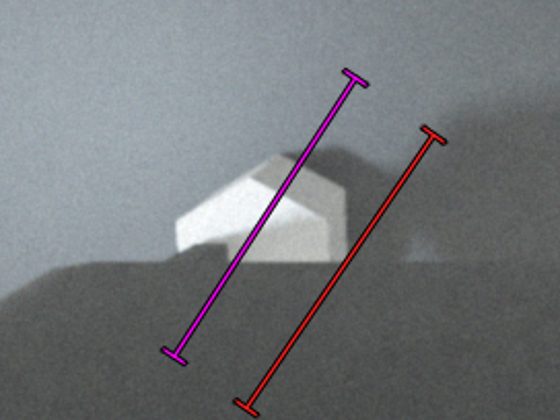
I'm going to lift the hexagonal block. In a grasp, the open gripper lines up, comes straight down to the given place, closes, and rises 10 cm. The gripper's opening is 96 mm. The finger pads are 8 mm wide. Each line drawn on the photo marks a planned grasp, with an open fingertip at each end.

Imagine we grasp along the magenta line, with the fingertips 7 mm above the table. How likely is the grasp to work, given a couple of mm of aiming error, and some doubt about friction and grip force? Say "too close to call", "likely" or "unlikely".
likely
